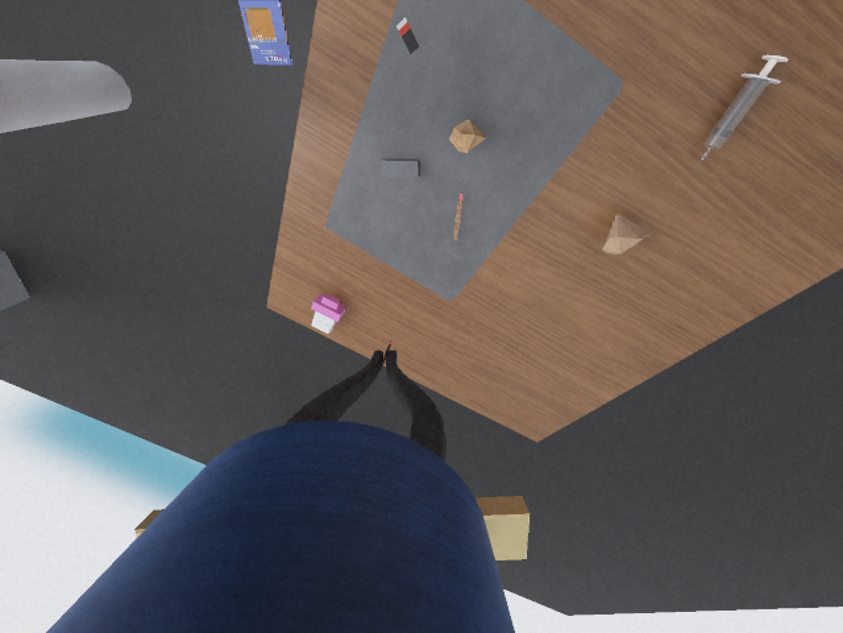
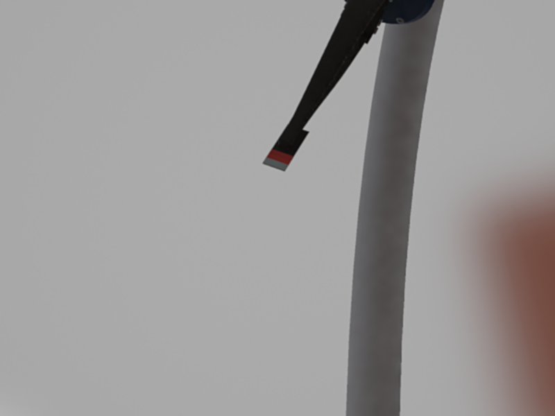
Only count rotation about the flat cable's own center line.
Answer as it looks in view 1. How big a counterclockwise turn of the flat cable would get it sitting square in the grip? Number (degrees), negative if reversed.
18

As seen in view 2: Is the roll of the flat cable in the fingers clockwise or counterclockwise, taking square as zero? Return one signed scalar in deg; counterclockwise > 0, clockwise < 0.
18

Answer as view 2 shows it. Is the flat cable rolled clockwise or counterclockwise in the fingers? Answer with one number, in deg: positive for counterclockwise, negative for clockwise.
18

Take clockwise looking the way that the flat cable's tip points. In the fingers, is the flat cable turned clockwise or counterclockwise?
clockwise

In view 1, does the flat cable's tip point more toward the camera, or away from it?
away
